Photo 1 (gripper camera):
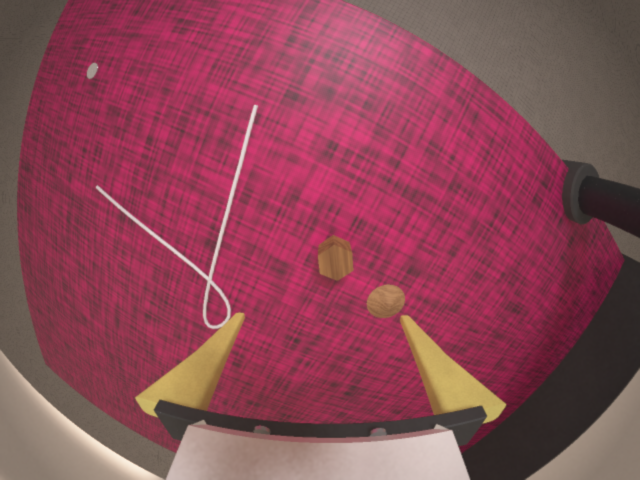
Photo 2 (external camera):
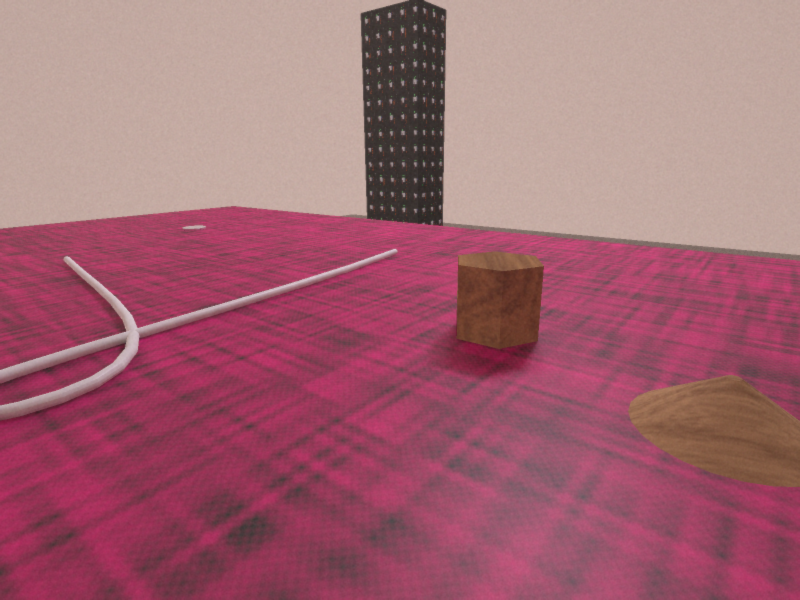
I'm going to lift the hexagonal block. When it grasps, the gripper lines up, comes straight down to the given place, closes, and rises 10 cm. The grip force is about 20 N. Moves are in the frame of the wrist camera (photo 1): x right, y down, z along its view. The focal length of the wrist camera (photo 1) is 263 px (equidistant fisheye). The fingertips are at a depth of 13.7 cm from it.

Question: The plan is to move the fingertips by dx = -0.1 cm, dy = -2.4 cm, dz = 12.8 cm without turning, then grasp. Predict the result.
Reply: It's held firmly, and lifts cleanly.

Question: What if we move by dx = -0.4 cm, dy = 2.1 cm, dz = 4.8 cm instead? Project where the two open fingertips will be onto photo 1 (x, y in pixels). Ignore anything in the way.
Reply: (258, 324) and (374, 327)

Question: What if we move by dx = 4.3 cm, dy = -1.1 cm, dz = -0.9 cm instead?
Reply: (322, 303) and (476, 298)

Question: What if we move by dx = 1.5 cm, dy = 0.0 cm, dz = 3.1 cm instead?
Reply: (280, 303) and (408, 304)

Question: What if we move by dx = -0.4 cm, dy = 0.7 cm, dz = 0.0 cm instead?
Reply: (238, 326) and (392, 330)

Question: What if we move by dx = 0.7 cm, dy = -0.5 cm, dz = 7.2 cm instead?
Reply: (277, 285) and (383, 287)

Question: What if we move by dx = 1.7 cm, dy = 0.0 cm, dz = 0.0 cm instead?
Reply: (274, 317) and (428, 316)

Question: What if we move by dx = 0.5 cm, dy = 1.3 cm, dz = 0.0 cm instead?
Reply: (254, 337) and (406, 339)

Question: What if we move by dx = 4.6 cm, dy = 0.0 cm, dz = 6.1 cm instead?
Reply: (325, 294) and (431, 293)
